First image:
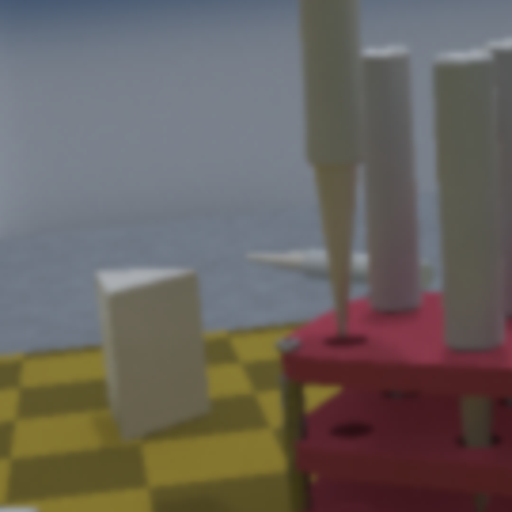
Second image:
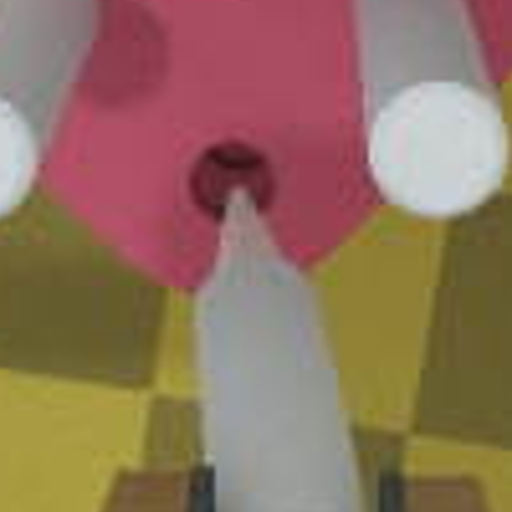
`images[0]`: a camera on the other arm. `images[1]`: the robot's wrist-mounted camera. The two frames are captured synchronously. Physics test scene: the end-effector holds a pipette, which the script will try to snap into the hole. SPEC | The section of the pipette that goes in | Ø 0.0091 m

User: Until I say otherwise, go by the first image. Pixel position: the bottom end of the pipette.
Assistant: (342, 334)

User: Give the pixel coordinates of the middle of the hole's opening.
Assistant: (345, 340)

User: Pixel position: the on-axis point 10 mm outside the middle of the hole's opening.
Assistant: (342, 294)

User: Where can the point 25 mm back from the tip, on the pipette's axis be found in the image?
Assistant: (338, 217)

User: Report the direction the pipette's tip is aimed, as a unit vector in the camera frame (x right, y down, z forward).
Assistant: [0.08, 0.93, 0.36]

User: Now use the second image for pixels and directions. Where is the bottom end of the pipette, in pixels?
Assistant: (238, 194)

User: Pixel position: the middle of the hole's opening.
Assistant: (232, 182)

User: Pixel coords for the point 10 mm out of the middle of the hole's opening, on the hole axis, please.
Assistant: (228, 210)

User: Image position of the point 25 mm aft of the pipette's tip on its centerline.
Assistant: (250, 271)

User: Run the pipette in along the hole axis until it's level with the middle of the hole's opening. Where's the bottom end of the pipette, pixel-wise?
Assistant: (239, 190)

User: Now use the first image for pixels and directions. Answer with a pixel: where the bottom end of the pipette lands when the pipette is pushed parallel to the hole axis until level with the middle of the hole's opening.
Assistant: (343, 342)

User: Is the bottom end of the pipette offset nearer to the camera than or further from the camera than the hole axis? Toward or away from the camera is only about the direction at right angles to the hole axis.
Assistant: nearer

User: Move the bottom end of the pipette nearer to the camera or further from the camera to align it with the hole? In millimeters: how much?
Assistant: 1.0 mm further

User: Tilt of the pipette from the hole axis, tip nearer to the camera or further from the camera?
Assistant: further

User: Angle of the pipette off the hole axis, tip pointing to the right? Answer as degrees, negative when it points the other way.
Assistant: -1.4
